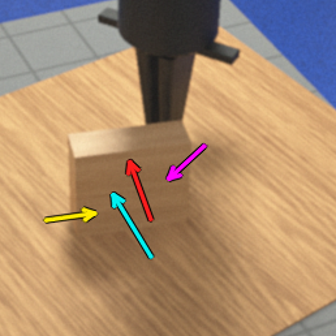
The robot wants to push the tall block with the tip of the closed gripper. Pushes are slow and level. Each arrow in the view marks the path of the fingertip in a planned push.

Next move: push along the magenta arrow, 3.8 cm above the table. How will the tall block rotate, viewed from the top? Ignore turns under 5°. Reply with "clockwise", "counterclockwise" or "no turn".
clockwise
